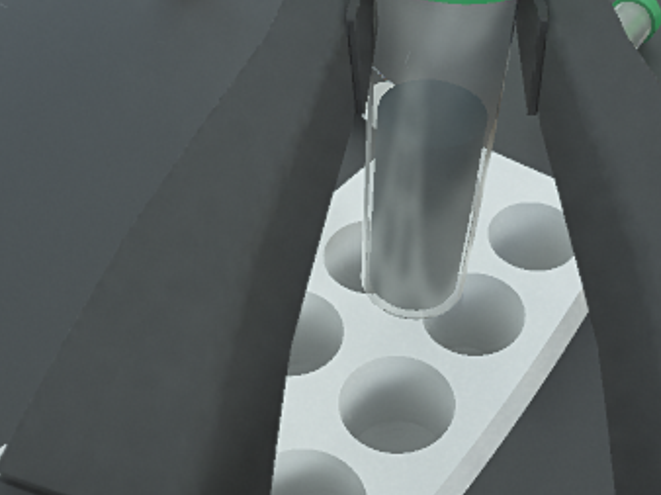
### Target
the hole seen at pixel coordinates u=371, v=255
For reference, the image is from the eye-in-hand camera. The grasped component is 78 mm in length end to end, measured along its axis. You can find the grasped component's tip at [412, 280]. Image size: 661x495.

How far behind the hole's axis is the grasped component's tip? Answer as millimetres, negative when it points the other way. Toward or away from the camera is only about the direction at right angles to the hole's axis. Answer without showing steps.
-20.5
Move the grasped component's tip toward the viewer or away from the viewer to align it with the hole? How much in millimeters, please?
away, 20.5 mm
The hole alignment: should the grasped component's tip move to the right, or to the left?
left
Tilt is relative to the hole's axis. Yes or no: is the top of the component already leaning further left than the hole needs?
no
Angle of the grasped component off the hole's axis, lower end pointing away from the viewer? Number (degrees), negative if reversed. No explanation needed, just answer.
-1
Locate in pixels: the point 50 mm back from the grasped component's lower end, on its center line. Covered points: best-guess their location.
[437, 73]
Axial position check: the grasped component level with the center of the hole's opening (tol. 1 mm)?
no
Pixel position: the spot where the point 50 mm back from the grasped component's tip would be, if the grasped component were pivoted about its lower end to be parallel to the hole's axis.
[418, 74]
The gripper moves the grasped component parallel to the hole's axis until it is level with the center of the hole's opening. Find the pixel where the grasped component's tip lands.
[411, 327]
